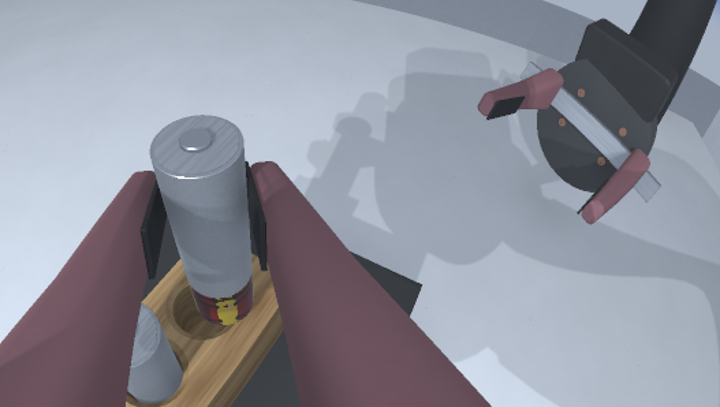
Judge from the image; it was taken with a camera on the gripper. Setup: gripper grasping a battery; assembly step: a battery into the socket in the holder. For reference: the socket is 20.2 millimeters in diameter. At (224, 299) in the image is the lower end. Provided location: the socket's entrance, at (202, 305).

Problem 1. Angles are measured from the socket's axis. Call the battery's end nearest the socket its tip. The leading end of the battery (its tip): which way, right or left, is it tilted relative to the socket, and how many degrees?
Right, 2°
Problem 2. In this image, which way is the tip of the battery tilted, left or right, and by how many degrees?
Right, 2 degrees
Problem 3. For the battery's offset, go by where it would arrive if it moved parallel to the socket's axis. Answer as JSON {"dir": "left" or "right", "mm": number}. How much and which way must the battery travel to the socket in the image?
{"dir": "left", "mm": 7.2}
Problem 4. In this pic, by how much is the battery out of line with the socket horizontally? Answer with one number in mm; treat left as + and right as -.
-7.2 mm
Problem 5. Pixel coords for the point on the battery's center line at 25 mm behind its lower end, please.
(216, 256)
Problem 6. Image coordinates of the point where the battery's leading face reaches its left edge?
(195, 303)
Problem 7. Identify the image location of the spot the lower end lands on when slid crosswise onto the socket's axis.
(201, 299)
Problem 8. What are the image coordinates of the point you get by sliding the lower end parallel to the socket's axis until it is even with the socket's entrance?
(225, 304)
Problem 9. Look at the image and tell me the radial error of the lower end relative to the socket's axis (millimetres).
7.2
